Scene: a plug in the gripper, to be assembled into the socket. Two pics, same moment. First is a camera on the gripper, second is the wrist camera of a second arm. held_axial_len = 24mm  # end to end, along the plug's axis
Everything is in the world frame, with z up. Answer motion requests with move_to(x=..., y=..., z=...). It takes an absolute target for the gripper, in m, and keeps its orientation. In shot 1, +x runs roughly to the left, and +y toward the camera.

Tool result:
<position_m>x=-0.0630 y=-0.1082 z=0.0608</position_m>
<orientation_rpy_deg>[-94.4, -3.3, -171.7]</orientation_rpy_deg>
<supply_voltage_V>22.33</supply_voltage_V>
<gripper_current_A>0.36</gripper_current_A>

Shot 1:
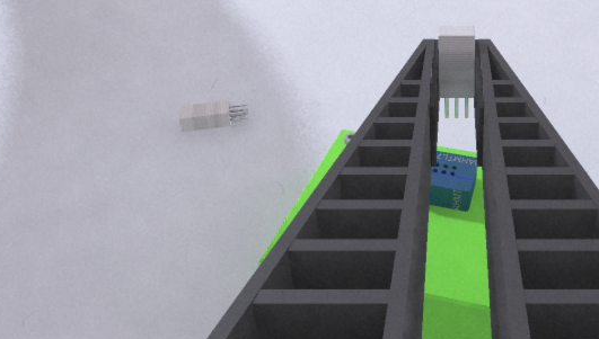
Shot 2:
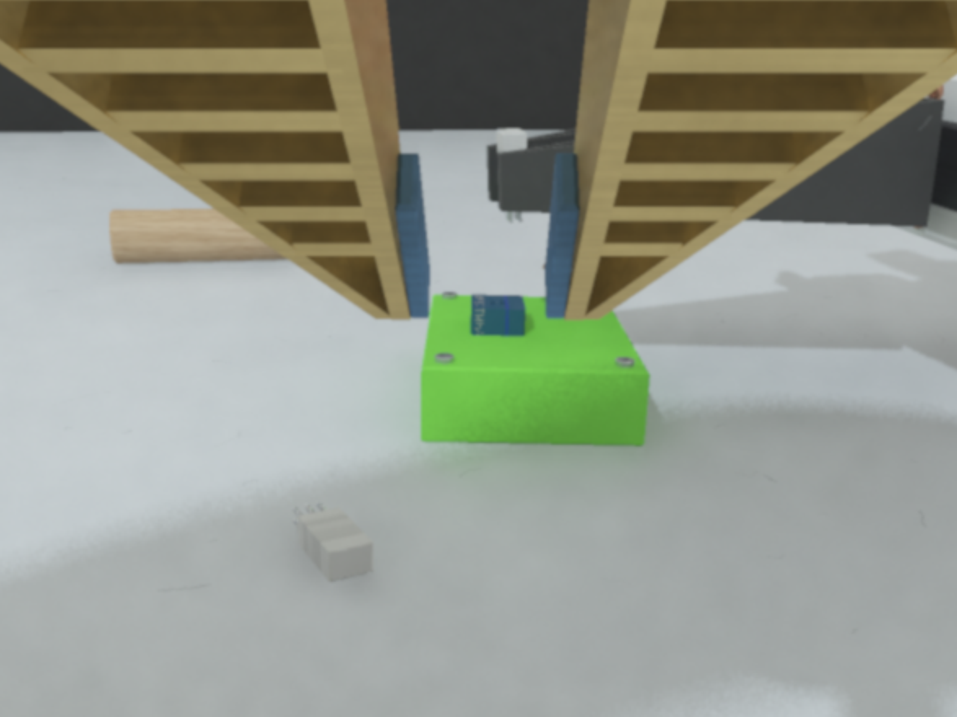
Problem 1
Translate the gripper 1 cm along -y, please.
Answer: move_to(x=-0.0630, y=-0.1182, z=0.0608)
